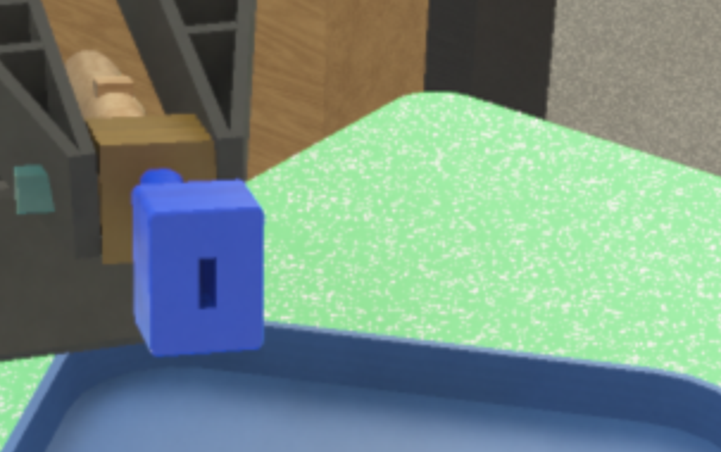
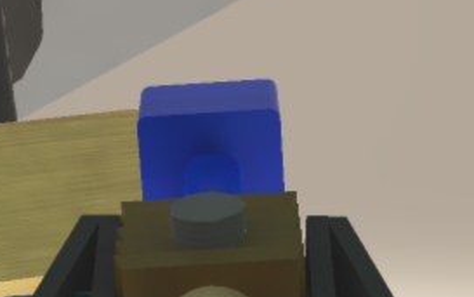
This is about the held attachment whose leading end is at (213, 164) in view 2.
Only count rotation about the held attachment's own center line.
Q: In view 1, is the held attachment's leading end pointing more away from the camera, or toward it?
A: toward
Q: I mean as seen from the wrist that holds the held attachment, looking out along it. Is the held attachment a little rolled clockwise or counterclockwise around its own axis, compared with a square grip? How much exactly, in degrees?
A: counterclockwise, 4°
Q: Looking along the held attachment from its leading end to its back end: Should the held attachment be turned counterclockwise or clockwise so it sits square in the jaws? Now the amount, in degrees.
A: counterclockwise, 4°
